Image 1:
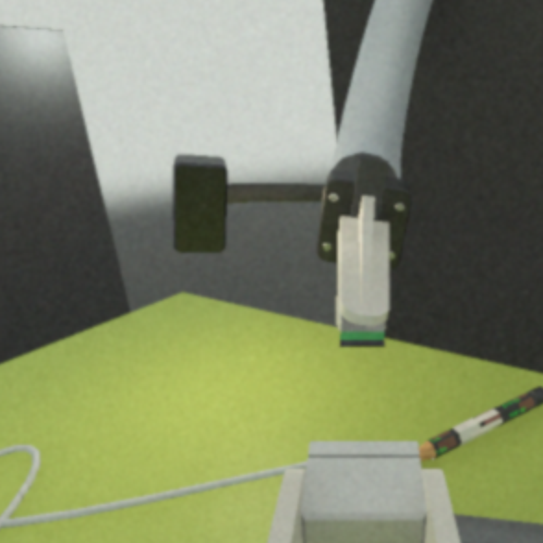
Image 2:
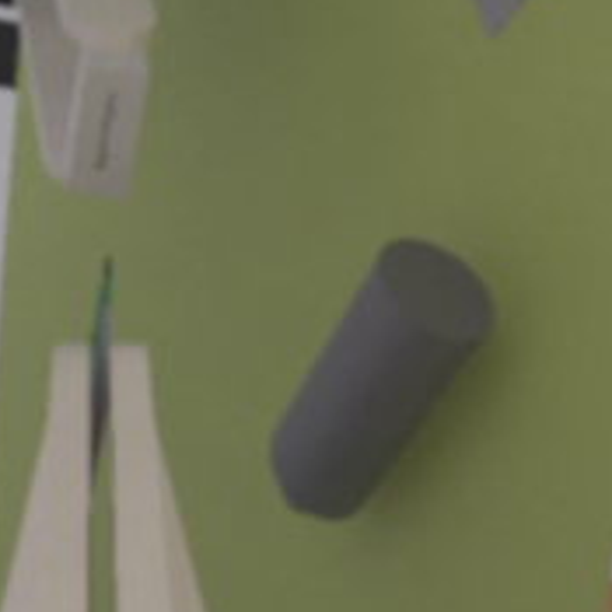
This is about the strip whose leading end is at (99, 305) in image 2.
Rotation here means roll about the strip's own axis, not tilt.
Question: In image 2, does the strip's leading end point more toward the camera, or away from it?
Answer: Away
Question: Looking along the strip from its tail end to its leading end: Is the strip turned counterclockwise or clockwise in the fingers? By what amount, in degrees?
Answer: Clockwise, 9 deg
